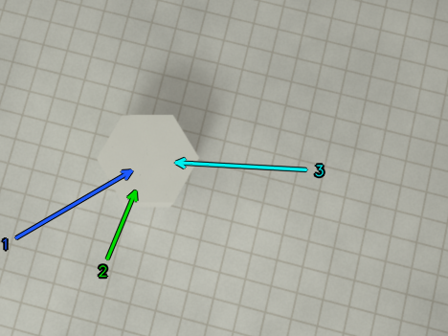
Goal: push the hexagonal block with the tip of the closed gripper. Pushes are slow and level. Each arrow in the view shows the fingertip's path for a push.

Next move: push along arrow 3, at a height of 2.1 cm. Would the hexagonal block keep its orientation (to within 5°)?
Yes
